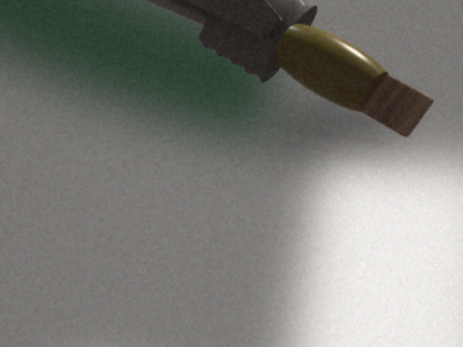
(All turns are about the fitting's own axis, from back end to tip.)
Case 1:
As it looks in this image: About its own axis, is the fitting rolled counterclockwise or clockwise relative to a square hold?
clockwise

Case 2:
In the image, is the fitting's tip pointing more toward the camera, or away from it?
toward
